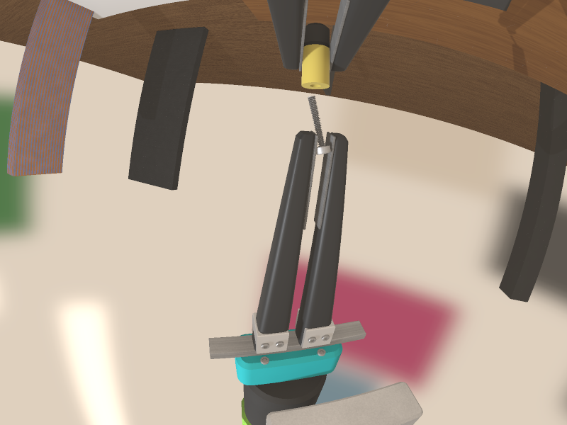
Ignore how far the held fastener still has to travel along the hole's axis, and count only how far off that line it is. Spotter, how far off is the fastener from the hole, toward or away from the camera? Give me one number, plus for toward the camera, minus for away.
-4 mm
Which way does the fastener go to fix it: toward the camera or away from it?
Toward the camera, 4 mm.
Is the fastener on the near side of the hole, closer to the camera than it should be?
No
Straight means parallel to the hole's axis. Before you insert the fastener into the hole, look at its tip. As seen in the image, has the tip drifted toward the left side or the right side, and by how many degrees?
The left side, 13 degrees
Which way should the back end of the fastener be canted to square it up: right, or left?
It should be canted left.
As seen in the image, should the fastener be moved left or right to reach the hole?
Right
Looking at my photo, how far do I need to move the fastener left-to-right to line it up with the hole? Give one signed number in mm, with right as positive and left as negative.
+1 mm
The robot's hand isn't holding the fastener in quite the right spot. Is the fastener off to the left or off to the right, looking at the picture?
It's off to the left.
